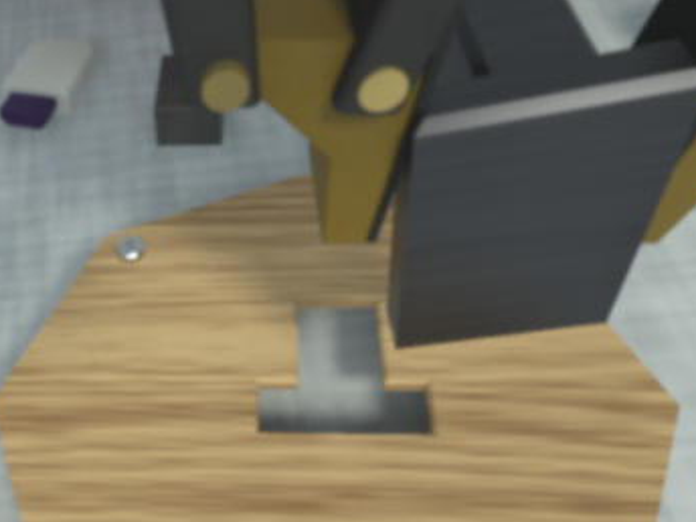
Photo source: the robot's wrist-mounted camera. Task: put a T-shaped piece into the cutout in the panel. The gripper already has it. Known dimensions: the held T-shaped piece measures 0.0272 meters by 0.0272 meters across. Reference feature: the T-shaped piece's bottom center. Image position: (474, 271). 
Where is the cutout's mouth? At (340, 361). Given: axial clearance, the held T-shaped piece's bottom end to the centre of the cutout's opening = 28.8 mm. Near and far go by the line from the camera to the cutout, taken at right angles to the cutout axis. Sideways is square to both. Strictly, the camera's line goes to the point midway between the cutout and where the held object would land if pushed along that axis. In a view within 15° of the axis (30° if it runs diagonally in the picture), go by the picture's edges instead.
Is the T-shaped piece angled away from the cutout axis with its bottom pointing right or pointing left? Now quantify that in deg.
right, 7°
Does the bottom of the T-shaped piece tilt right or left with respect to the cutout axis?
right
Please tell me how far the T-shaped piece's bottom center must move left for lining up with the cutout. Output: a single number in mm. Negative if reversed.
16
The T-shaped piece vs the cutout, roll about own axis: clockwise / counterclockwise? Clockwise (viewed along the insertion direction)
counterclockwise
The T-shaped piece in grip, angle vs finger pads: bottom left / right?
right
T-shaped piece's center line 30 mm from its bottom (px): (511, 87)
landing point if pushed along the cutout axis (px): (431, 381)
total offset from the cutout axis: 16 mm
